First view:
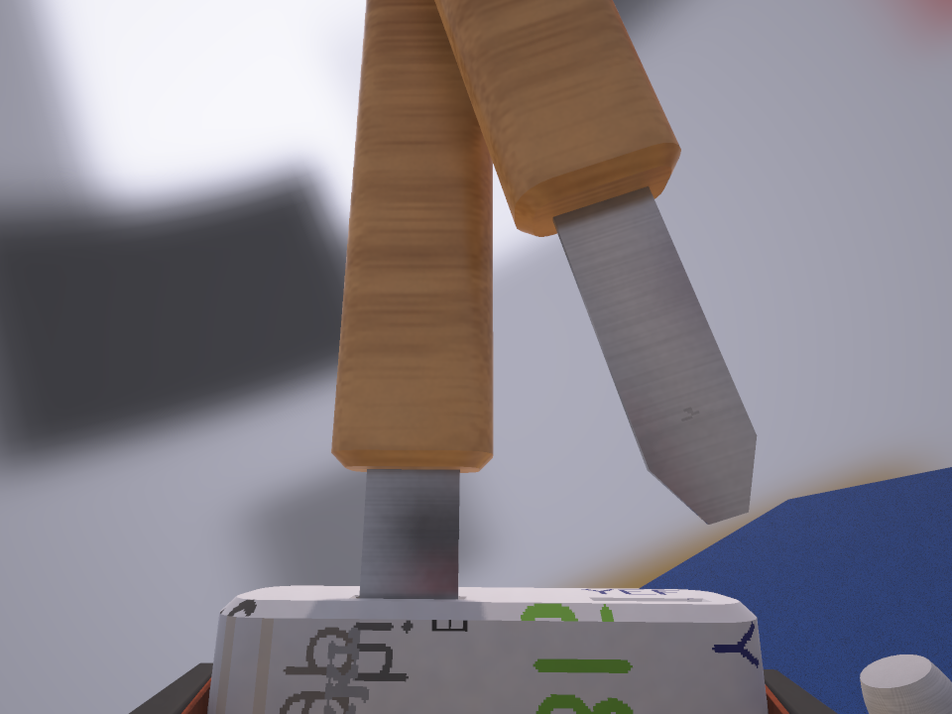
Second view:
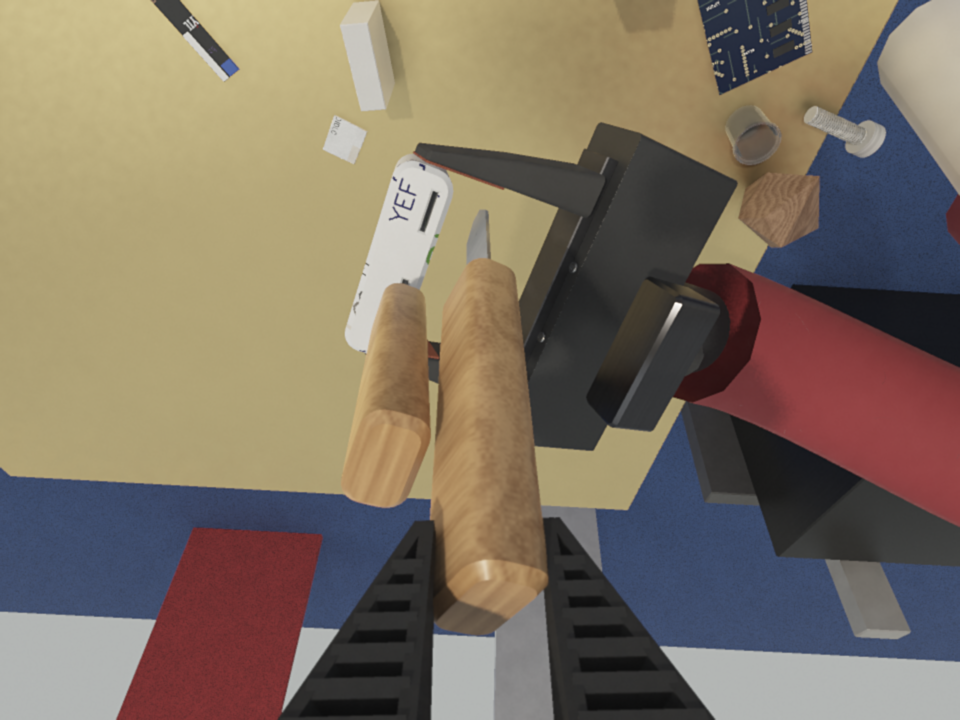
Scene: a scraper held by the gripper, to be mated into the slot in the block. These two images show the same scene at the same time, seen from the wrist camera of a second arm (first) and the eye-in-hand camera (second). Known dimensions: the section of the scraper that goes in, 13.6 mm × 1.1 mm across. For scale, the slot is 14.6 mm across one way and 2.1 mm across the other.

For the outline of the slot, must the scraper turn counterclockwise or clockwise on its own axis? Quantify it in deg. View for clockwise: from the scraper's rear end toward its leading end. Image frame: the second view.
4° counterclockwise

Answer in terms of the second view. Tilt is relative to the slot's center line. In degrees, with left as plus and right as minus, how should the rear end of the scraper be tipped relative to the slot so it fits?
-5°

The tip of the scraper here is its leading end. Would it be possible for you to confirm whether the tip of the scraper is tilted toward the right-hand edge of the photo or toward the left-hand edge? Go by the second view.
It is tilted toward the right-hand edge.

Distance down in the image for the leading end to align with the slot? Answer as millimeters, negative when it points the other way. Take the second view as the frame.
0.5

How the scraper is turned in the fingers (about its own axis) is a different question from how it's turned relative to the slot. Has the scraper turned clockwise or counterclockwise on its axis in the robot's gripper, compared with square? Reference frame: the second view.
Clockwise

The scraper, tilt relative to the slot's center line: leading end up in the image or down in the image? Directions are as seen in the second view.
Up

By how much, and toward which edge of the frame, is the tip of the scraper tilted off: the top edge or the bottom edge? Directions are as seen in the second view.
17° toward the top edge

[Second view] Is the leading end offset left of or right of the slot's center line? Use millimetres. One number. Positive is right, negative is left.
15.7

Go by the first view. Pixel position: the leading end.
[728, 518]

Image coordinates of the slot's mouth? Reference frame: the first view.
[649, 599]

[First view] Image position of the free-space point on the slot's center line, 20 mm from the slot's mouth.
[638, 453]

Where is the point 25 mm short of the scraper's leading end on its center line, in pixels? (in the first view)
[650, 326]

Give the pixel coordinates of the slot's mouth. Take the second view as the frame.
[429, 212]

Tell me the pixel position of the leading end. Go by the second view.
[477, 215]

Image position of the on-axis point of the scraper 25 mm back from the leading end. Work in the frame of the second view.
[477, 255]

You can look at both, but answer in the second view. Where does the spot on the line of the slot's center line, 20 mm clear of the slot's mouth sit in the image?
[430, 224]

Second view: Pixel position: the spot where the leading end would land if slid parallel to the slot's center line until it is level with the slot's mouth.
[474, 210]

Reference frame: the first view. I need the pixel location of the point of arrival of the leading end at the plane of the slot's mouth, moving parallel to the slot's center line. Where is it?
[739, 616]
